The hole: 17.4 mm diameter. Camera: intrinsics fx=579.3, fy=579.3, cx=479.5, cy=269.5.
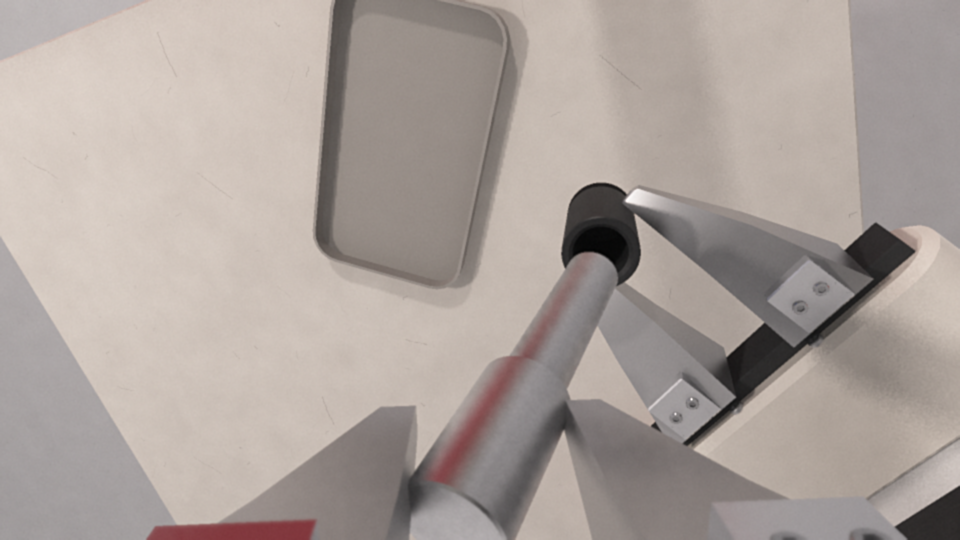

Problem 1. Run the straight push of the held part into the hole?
No. Tilt the held part's rear end 14° to the right and 6° toward the viewer, pivoting on its tip. Move the held part 0.0022 m to the right. Then guide it straight in.
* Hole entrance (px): (600, 254)
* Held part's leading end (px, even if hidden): (592, 273)
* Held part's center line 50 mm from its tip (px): (533, 380)
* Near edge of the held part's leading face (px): (592, 253)
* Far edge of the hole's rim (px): (600, 279)
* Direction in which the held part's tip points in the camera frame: [0.41, -0.46, 0.78]
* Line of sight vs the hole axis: 21°
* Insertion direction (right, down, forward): [0.19, -0.38, 0.90]
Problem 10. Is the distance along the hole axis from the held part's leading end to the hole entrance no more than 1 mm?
No
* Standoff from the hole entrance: 0.0161 m
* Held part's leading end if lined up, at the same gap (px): (600, 274)
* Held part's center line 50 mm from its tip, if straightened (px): (590, 366)
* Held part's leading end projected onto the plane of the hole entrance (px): (593, 253)
